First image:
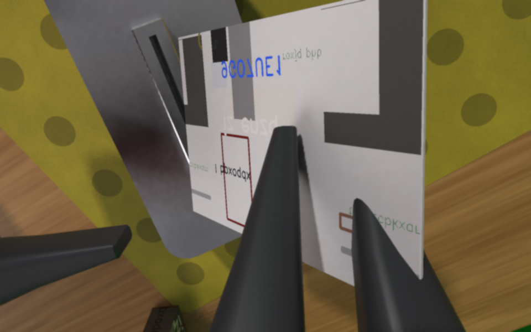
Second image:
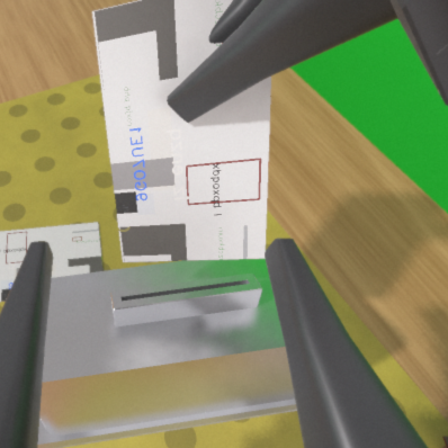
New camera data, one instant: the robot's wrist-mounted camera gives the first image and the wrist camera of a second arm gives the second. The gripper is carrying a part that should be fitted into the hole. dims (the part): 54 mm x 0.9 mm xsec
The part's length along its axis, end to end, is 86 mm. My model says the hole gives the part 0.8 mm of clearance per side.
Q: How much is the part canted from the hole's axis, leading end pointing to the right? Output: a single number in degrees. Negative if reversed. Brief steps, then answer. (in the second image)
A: Leading end at (190, 260)
50 mm back along its center line: (183, 121)
If it were straight, that would be at (202, 128)
The difference has a component of 20.9 px to the left
At about 3.23 px/mm, that's 20.9 / 3.23 = 6.5 mm
Its rear end leans asin(6.5 / 50) = 7° that way, so its leading end points to the right
Answer: 7
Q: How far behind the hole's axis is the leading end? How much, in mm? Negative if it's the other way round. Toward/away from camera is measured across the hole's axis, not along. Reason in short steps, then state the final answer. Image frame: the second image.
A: The second image: leading end at (190, 260), hole at (185, 290)
The first image: leading end at (187, 127), hole at (184, 113)
Let g be the gap along the axis, d the offset away from the second image's camera, and s the offset to the right in the second image
s ≈ 0.6 mm
In the second image it looks 11.8 mm out along the axis: 0.72 g + 0.7 d = 11.8
In the first image it looks -1.6 mm across the axis (right is positive): 0.88 d - 0.48 s = -1.6
Solving: g = 17.8 mm, d = -1.5 mm
Answer: -1.5
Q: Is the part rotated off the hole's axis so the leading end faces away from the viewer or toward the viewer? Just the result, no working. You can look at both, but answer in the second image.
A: toward
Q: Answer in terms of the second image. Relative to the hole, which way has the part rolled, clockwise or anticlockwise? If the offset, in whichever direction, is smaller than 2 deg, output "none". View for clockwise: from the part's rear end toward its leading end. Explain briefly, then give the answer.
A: Across its leading end, its midline runs from (126, 262) to (260, 258)
Matched to the hole, that would run from (125, 269) to (253, 251)
So it's rolled about 19° clockwise
Answer: clockwise
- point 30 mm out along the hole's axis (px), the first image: (197, 134)
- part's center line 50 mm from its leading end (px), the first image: (285, 141)
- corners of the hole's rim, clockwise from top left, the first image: (148, 37), (155, 34), (216, 181), (209, 183)
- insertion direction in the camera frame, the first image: [-0.28, -0.30, 0.91]
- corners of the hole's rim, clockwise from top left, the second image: (120, 296), (247, 279), (249, 283), (121, 301)
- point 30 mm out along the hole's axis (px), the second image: (190, 232)
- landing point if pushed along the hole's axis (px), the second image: (186, 292)
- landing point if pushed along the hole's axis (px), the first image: (180, 115)
